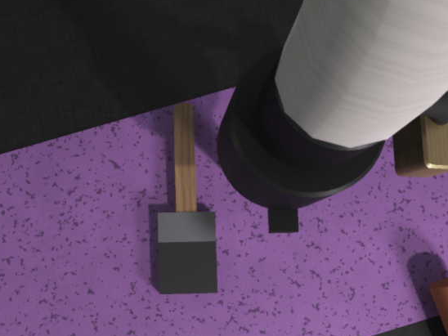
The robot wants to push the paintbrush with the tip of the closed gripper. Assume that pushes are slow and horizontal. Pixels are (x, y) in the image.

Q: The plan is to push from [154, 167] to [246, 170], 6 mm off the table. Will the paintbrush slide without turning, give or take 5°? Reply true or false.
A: false
